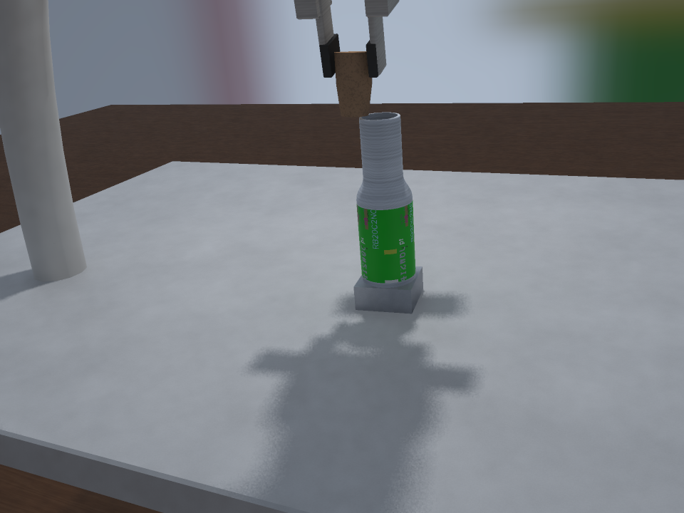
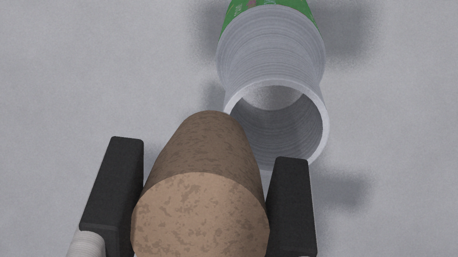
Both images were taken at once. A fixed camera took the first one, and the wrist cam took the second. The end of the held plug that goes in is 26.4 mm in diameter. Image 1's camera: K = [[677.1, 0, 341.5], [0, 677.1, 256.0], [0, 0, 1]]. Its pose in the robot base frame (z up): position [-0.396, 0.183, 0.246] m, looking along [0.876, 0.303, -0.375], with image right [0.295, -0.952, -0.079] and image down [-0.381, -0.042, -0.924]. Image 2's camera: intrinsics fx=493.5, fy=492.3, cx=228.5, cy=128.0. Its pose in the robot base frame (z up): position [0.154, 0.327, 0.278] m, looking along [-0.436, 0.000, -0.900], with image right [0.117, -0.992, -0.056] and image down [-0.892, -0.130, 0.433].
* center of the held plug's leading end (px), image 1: [354, 115]
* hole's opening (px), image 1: [379, 116]
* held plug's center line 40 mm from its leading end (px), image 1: [353, 59]
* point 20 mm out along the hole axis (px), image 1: [378, 88]
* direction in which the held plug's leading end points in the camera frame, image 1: [0.03, 0.95, 0.32]
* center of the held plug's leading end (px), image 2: [210, 144]
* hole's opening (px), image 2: [274, 130]
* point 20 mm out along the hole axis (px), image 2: [276, 165]
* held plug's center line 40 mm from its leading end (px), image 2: [201, 220]
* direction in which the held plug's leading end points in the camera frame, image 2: [0.02, -0.37, 0.93]
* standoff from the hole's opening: 2.2 mm
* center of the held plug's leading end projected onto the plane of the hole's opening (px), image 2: [211, 140]
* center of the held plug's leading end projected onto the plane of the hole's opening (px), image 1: [354, 118]

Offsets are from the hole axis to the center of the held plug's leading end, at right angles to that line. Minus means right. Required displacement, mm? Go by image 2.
-17.8 mm

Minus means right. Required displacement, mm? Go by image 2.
-17.8 mm

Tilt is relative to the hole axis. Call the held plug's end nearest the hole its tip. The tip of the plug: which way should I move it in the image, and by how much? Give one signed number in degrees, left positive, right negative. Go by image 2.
-2°

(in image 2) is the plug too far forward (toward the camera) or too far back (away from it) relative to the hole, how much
too far back, 4.9 mm

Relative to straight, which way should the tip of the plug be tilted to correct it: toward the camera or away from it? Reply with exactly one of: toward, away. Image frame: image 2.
toward

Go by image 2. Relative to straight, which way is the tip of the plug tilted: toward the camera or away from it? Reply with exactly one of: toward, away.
away

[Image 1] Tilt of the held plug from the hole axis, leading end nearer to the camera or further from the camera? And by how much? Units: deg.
nearer, 4°

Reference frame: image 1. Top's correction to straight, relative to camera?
4° toward the camera.

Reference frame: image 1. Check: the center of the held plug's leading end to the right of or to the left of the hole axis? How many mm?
left, 18.4 mm

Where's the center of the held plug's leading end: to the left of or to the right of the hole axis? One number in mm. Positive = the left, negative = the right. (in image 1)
+18.4

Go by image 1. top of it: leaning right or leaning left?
right
